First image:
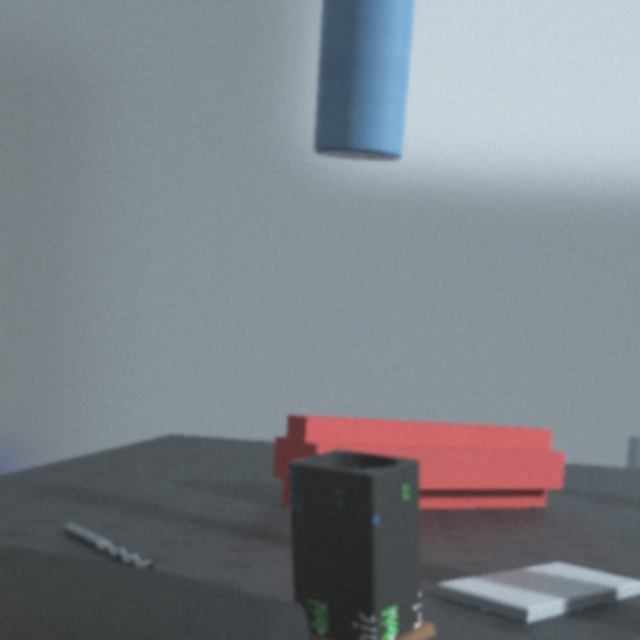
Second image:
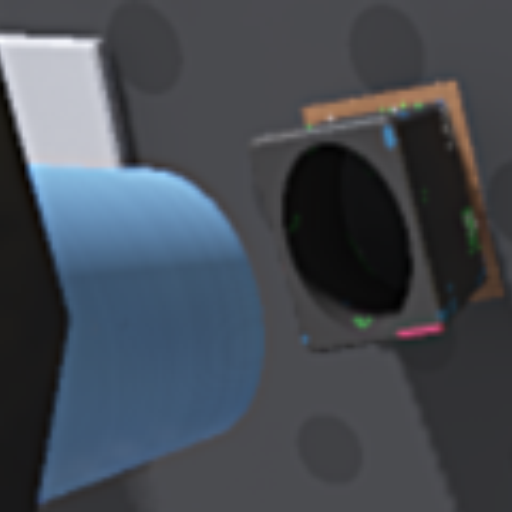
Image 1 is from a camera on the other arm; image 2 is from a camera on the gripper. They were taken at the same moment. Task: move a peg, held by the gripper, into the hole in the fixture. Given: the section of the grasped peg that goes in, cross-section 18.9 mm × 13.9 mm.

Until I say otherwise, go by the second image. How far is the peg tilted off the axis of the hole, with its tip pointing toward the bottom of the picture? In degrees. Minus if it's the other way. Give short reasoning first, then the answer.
Tip at (177, 309)
10 mm back along its center line: (127, 317)
If it were straight, that would be at (134, 332)
The difference has a component of 15.3 px toward the top of the picture
At about 15.34 px/mm, that's 15.3 / 15.34 = 1.0 mm
Its tail end leans asin(1.0 / 10) = 6° that way, so its tip points toward the bottom of the picture
Answer: 6
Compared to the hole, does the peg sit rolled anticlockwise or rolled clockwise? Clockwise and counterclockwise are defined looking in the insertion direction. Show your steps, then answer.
Across its tip, its midline runs from (154, 181) to (198, 427)
Matched to the hole, that would run from (138, 183) to (213, 426)
So it's rolled about 8° clockwise
Answer: Clockwise
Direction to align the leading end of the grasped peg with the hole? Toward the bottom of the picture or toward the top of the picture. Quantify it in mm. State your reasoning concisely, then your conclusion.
Tip at (177, 309), hole at (347, 240)
Gap along the axis ≈ 58.0 mm
Pushed straight in, it lands at (343, 221)
Its miss has a component of 19.2 px toward the top of the picture
Scale that way ≈ 10.24 px/mm
Offset = 19.2 / 10.24 = 1.9 mm
Answer: 1.9 mm down
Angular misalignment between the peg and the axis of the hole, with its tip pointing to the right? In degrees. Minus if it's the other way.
2
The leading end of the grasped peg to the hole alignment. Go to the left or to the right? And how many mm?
0.2 mm right
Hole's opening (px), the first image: (354, 460)
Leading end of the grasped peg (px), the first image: (357, 156)
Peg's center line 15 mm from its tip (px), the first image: (363, 68)
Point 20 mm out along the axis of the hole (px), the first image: (352, 360)
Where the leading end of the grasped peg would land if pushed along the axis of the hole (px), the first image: (362, 461)
